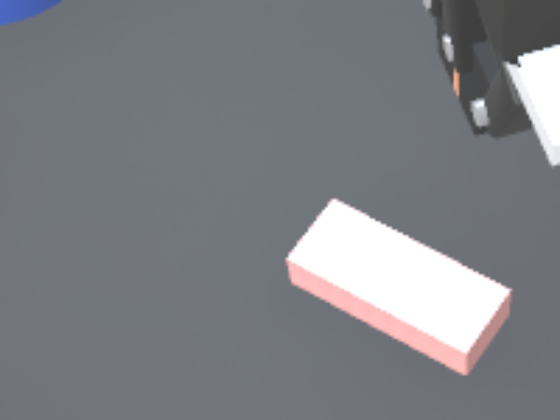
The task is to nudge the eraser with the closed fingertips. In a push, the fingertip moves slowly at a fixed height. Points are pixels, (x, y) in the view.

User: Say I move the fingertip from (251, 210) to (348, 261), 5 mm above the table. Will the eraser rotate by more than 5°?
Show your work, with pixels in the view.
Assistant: In the view, it goes mostly right.
The center of mass is at (398, 286).
The push's line passes through the center of mass.
Pushing right, through the center of mass, slides it with almost no turn.
Answer: No.
